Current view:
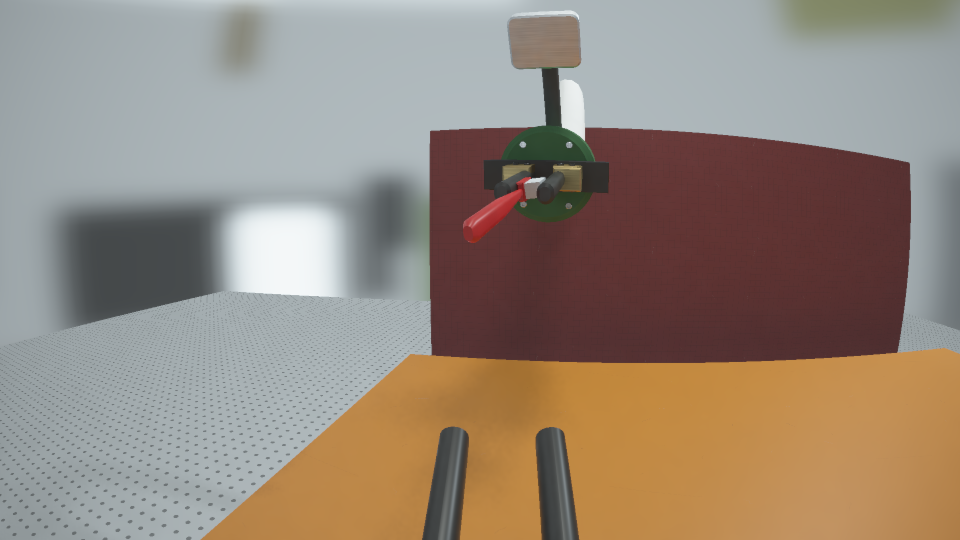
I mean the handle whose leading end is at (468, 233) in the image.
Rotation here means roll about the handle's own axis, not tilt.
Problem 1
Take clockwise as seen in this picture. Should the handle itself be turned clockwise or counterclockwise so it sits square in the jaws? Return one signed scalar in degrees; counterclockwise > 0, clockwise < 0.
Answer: -8
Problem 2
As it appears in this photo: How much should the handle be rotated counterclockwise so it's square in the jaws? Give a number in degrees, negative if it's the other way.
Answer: -8
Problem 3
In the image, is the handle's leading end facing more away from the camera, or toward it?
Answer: toward
